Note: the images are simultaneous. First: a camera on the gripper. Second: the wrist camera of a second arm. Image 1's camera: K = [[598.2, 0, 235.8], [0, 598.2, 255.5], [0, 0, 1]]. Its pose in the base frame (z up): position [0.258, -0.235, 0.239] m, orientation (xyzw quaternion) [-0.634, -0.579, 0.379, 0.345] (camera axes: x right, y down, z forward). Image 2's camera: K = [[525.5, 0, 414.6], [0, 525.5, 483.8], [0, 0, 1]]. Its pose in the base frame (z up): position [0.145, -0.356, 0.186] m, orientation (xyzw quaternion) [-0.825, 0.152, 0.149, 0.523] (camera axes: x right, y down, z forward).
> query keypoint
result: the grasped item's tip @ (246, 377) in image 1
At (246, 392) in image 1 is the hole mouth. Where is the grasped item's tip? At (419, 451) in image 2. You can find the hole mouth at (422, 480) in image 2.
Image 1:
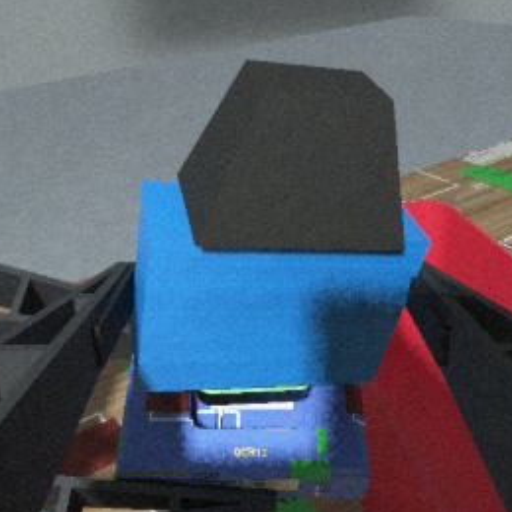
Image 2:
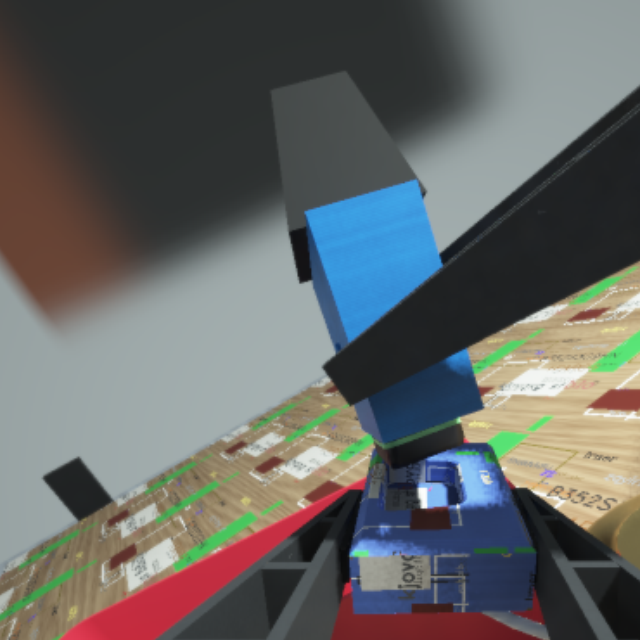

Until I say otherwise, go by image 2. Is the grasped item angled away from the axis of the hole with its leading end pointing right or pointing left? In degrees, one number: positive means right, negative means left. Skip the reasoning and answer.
17
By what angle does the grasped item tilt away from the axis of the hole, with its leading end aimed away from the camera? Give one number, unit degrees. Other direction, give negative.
-11
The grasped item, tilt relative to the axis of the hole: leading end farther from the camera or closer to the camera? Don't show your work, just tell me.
Closer
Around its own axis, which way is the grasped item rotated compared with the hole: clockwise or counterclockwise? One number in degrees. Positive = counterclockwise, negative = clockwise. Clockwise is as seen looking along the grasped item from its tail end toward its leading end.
12
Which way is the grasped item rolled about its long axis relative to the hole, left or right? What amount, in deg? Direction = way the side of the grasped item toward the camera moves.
12° right
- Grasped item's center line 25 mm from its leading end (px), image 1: (264, 301)
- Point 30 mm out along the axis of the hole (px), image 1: (243, 332)
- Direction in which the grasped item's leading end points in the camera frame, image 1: [-0.16, 0.81, 0.56]
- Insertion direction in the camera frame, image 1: [0.04, 0.63, 0.78]
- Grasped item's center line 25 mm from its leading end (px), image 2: (387, 351)
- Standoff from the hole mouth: 0.77 cm
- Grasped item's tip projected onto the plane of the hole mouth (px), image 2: (420, 480)
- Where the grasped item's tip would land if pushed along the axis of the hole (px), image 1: (246, 390)
